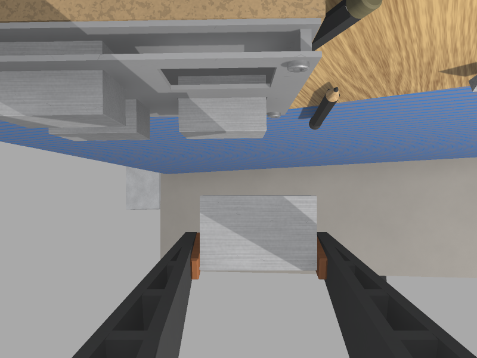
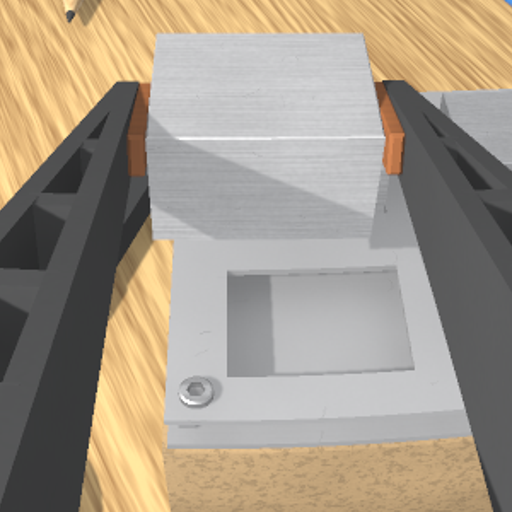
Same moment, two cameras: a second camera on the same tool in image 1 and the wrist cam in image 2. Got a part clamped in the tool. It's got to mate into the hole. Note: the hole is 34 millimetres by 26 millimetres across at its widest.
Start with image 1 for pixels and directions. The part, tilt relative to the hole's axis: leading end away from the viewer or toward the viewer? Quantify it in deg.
1 degree away
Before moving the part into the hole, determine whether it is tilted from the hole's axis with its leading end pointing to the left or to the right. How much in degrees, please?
1 degree right
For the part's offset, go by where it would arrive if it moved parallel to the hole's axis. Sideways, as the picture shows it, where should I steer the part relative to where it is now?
Further left
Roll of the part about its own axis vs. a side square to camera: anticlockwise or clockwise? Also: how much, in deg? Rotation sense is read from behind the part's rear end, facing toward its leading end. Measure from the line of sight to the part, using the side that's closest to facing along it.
2 degrees clockwise
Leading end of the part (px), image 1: (256, 195)
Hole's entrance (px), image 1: (218, 79)
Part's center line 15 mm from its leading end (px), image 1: (256, 243)
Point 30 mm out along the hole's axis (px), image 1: (220, 175)
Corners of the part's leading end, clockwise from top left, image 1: (199, 195), (206, 195), (303, 195), (316, 195)
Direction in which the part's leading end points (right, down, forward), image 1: [0.00, -1.00, 0.03]
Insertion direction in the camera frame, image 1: [-0.02, -1.00, 0.02]
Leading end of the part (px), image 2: (259, 183)
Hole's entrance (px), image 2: (317, 319)
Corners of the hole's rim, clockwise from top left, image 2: (227, 270), (396, 265), (414, 370), (227, 377)
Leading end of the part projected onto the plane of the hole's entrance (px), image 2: (257, 319)
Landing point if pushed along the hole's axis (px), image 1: (254, 79)
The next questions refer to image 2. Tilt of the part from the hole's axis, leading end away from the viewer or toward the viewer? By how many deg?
1 degree away
